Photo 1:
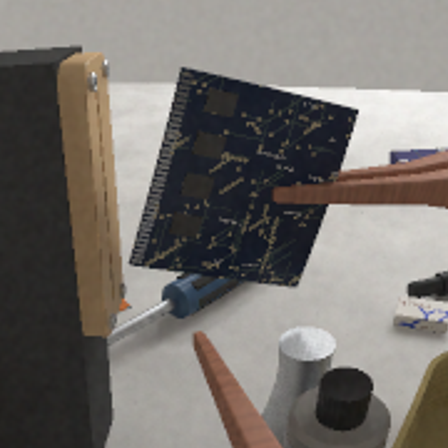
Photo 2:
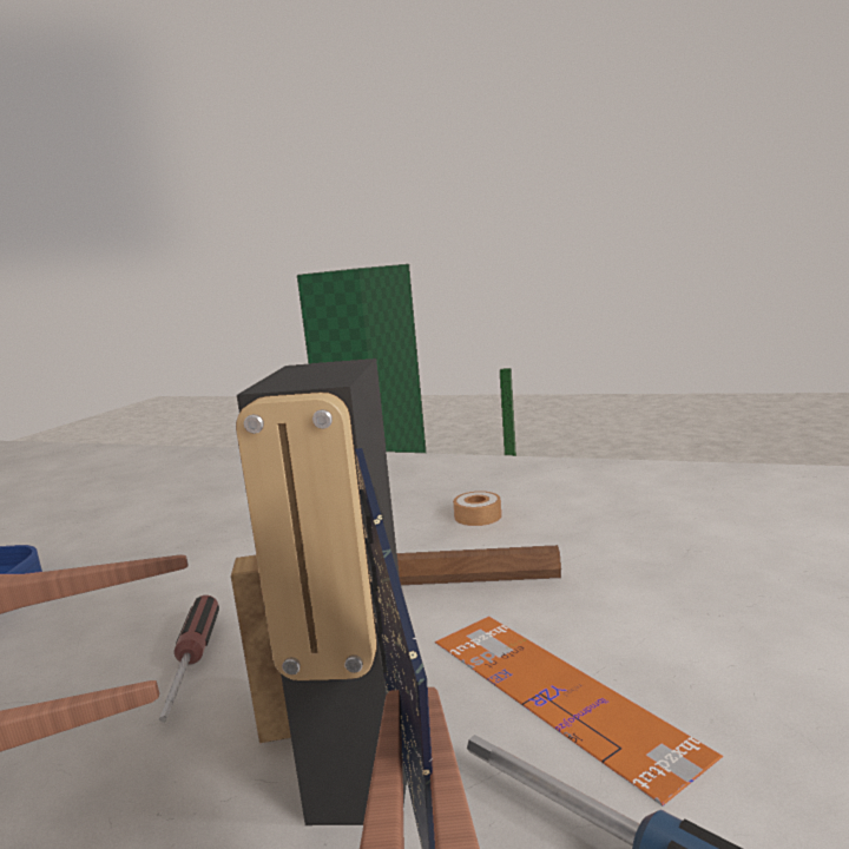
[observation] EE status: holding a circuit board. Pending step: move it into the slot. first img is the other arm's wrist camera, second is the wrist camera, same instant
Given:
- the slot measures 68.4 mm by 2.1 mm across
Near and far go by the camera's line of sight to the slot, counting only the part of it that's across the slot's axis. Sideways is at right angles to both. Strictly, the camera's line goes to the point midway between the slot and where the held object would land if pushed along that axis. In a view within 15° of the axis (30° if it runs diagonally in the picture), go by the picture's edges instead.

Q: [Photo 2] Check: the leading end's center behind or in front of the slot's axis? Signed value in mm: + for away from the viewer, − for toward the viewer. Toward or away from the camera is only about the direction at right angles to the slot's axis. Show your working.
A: Photo 2: leading end at [370, 558], slot at [298, 544]
Photo 1: leading end at [154, 170], slot at [105, 197]
Let g be the gap along the axis, d the offset away from photo 2's camera, and s the offset to the right in photo 2
s ≈ 18.9 mm
In photo 2 it looks -5.9 mm out along the axis: 0.48 g + 0.87 d - 0.09 s = -5.9
In photo 1 it looks 15.6 mm out along the axis: 0.98 g - 0.03 d + 0.2 s = 15.6
Solving: g = 11.7 mm, d = -11.3 mm
Answer: -11.3
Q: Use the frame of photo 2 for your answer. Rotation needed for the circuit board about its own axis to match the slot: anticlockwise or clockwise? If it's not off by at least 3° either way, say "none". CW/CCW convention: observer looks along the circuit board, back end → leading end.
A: none
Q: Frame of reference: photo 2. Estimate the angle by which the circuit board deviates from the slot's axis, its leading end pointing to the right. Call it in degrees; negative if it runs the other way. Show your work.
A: Leading end at [370, 558]
50 mm back along its center line: [412, 731]
If it were straight, that would be at [329, 679]
The difference has a component of 102.4 px to the right
At about 5.29 px/mm, that's 102.4 / 5.29 = 19.4 mm
Its back end leans asin(19.4 / 50) = 23° that way, so its leading end points to the left
Answer: -23
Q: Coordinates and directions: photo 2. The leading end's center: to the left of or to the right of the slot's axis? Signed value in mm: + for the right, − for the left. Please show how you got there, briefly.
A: Leading end at [370, 558], slot at [298, 544]
Gap along the axis ≈ 11.7 mm
Pushed straight in, it lands at [377, 539]
Its miss has a component of 69.0 px to the right
Scale that way ≈ 3.65 px/mm
Offset = 69.0 / 3.65 = 18.9 mm
Answer: 18.9
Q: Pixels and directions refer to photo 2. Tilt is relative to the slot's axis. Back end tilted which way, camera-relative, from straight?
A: Away from the camera.
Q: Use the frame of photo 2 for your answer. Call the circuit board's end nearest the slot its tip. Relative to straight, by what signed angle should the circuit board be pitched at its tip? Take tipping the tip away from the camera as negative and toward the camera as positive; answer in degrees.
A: -8°
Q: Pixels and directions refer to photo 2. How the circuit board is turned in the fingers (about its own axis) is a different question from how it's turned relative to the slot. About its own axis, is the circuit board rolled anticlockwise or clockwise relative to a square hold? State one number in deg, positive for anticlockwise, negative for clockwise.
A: -1
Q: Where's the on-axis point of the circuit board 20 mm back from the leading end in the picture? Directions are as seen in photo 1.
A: [213, 181]
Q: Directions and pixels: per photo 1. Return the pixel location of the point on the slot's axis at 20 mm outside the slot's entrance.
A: [175, 196]
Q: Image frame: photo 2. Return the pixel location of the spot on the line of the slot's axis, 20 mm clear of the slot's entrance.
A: [277, 578]
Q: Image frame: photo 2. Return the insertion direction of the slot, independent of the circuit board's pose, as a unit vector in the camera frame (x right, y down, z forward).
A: [0.07, -0.25, 0.97]
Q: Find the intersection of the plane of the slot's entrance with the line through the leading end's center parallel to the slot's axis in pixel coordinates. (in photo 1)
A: [118, 171]
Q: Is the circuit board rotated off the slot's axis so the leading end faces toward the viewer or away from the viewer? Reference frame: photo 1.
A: Toward
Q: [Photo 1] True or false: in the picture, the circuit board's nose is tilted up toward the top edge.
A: True
